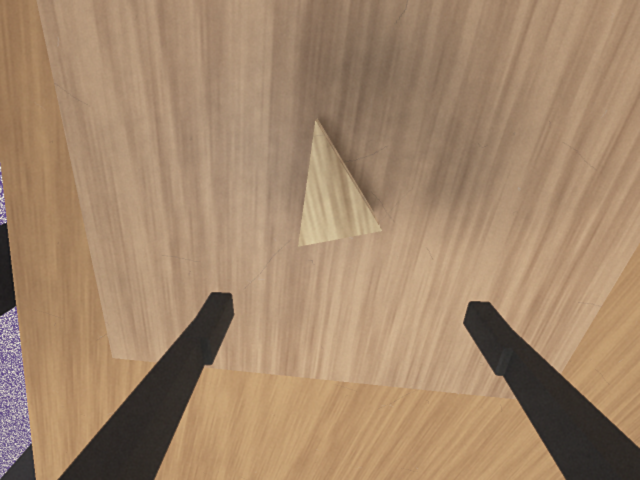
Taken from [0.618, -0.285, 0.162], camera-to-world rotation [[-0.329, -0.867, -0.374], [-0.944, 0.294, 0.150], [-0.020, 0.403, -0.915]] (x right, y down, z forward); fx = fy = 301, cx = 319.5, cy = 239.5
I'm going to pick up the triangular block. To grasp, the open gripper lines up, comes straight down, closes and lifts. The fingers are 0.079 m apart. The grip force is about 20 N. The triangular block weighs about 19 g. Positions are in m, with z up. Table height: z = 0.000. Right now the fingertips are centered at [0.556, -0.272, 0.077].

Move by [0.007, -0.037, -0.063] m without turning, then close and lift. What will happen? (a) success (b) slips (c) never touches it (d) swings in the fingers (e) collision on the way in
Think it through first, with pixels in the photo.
Open fingertips: [328, 200] and [484, 205]
Their height above the table: 0.014 m
Way in: a finger hits the triangular block at [327, 199].
Answer: e
